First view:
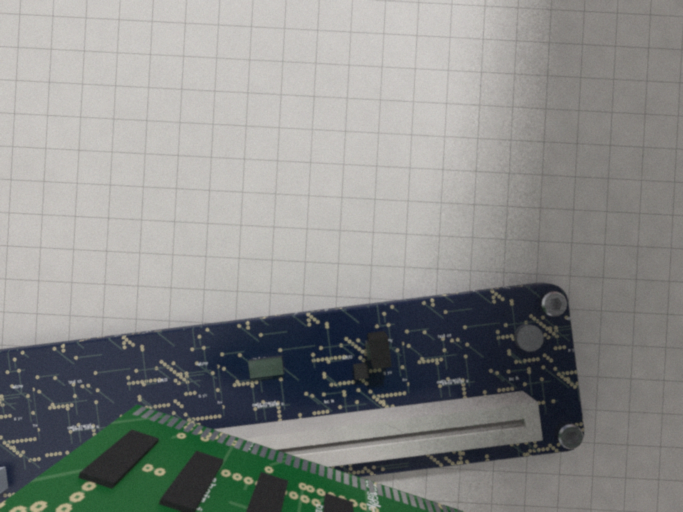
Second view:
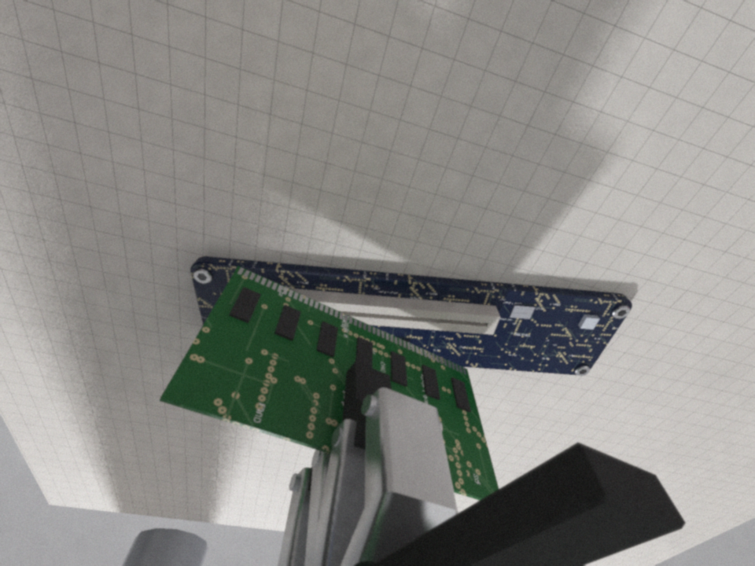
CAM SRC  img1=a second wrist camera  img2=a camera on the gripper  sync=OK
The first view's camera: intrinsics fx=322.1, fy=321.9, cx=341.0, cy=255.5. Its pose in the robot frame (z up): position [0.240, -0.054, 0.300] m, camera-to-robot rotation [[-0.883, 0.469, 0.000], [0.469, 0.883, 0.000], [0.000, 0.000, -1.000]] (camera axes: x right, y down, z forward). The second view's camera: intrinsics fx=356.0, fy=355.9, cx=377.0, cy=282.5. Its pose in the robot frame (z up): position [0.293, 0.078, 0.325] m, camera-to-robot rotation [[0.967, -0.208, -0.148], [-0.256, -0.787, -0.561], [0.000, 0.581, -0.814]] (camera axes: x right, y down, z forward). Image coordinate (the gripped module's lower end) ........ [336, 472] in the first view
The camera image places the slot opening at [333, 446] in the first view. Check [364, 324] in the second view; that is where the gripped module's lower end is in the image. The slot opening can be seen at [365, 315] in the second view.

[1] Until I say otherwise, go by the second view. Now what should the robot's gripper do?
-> Roll the gripped module 25 degrees anticlockwise, as seen from its back end. Move the gripped module 1.9 mm away from the viewer. Then push it straight in.

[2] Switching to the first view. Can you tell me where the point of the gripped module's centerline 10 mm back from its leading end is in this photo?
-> [335, 505]

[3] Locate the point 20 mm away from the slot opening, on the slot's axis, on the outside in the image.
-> [331, 506]

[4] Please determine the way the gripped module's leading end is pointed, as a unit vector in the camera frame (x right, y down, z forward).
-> [0.00, 0.00, 1.00]

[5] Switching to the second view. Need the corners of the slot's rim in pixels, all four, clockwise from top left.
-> [244, 303], [482, 322], [481, 326], [245, 307]

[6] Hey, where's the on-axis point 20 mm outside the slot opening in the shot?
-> [364, 352]

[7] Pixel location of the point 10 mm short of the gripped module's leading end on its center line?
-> [363, 342]

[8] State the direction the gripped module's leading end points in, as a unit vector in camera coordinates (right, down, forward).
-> [0.00, -0.58, 0.81]

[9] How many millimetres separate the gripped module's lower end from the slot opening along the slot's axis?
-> 7.3 mm

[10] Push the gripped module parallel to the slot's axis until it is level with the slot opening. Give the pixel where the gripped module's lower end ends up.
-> [364, 311]

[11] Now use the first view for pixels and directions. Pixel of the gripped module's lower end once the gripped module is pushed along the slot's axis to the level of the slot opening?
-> [337, 453]
